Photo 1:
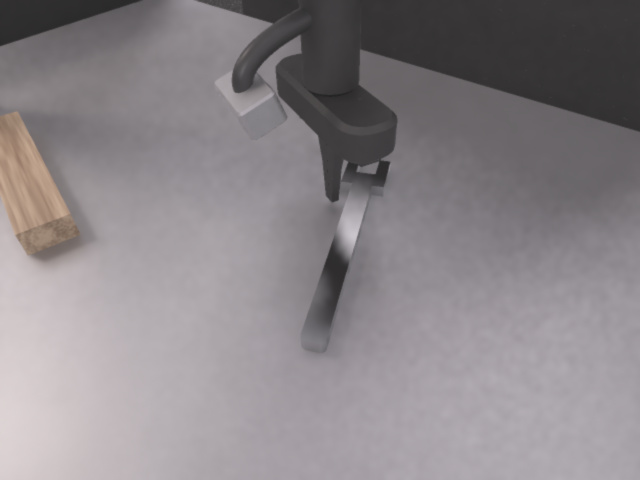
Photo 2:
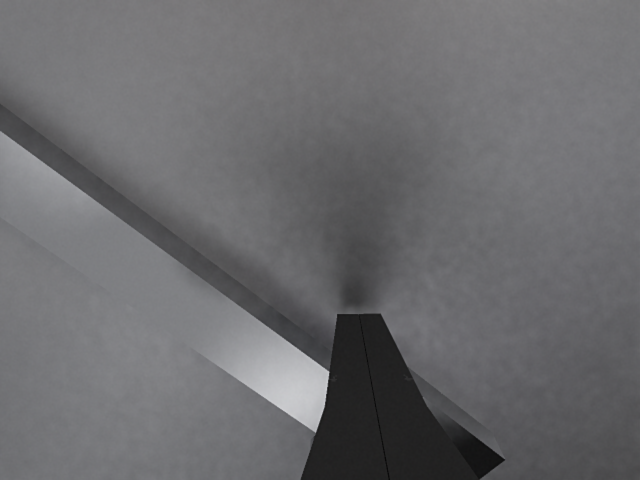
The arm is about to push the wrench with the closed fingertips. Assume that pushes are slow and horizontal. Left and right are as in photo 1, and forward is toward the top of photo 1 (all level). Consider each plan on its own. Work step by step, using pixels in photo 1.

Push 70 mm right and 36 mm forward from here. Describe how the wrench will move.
Center of mass: (349, 229)
Path: (332, 199) to (406, 173)
Looking along the push, its line passes 42 mm left of the center of mass.
Pushing on the left turns it clockwise.
Answer: It slides, and turns clockwise by about 25° (seen from above).

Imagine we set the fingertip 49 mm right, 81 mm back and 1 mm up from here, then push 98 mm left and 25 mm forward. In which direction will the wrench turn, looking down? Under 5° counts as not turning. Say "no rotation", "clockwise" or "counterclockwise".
Center of mass: (349, 229)
Path: (399, 264) to (271, 243)
Looking along the push, its line passes 30 mm left of the center of mass.
Pushing on the left turns it clockwise.
Answer: clockwise

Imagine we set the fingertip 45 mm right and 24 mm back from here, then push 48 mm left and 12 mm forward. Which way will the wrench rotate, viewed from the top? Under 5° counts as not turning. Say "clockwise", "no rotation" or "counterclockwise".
Center of mass: (349, 229)
Path: (386, 215) to (329, 207)
Looking along the push, its line passes 25 mm right of the center of mass.
Pushing on the right turns it counterclockwise.
Answer: counterclockwise

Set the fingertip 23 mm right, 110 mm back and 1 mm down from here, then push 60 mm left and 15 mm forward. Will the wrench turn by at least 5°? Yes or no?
Center of mass: (349, 229)
Path: (367, 296) to (284, 281)
Looking along the push, its line passes 65 mm left of the center of mass.
Pushing on the left turns it clockwise.
Answer: Yes

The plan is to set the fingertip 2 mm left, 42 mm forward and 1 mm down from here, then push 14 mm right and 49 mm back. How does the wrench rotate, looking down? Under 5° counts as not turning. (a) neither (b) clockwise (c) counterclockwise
Center of mass: (349, 229)
Path: (329, 171) to (346, 203)
Looking along the push, its line passes 9 mm left of the center of mass.
The fingertip meets that side 60° from head-on, so it slides along it, and the force ends up near the center of mass.
Answer: a

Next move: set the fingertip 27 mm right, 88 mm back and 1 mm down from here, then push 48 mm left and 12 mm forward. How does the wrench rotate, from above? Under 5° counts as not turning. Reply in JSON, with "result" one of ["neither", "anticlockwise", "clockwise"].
Center of mass: (349, 229)
Path: (370, 272) to (307, 262)
Looking along the push, its line passes 42 mm left of the center of mass.
Pushing on the left turns it clockwise.
Answer: {"result": "clockwise"}
